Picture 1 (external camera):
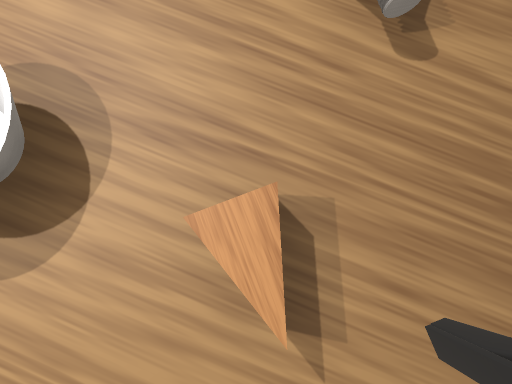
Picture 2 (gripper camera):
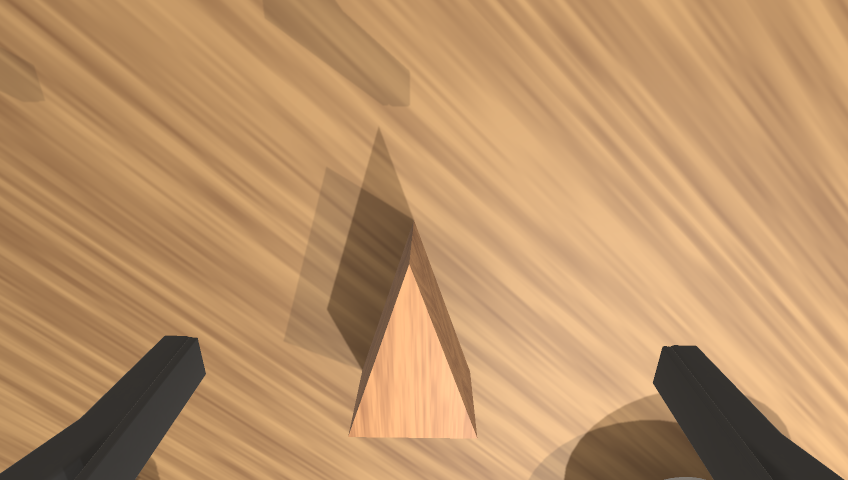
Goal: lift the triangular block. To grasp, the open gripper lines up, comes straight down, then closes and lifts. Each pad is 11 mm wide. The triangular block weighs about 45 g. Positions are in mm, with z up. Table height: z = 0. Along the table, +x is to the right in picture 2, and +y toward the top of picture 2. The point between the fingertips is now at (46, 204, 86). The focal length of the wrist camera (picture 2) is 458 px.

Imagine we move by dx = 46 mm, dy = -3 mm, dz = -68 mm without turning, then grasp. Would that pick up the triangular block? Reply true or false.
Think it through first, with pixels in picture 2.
Open fingertips: (413, 246) and (699, 251)
Their height above the table: 18 mm
Way in: a finger hits the triangular block at (405, 286).
Answer: false
